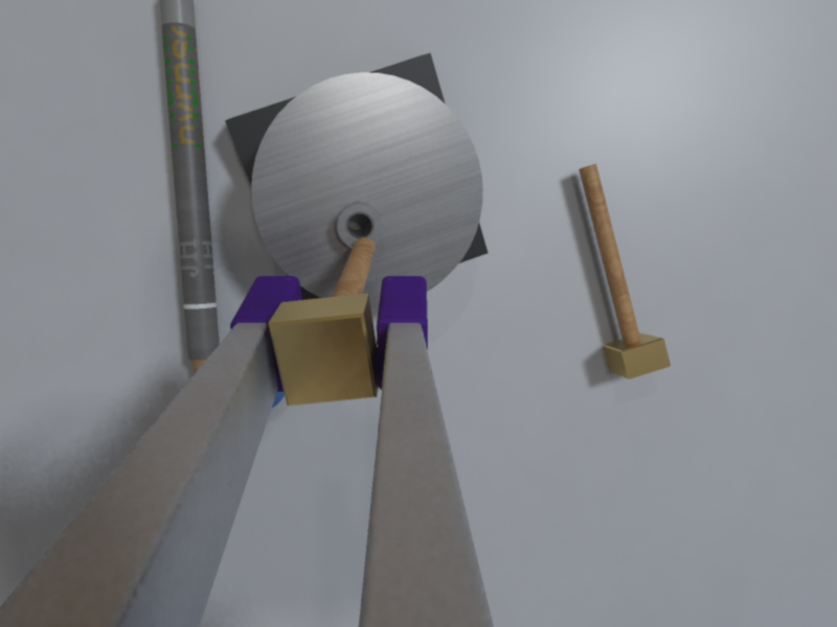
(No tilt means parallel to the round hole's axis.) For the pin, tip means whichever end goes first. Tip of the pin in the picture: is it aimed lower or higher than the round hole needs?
higher
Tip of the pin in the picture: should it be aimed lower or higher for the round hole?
lower
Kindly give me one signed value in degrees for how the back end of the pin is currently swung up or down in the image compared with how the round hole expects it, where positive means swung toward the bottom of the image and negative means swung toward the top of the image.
+6.1°
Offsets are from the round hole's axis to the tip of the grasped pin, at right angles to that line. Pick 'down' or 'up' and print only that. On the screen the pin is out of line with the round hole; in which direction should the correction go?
up
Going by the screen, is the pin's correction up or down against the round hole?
The correction is up on the screen.
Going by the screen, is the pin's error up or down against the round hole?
The error is down on the screen.
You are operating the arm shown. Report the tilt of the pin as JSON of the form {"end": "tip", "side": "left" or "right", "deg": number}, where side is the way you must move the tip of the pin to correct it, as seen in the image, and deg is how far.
{"end": "tip", "side": "left", "deg": 9.3}
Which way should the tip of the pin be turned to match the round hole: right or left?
Left
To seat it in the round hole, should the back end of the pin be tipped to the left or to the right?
right
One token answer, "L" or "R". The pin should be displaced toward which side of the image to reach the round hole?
L
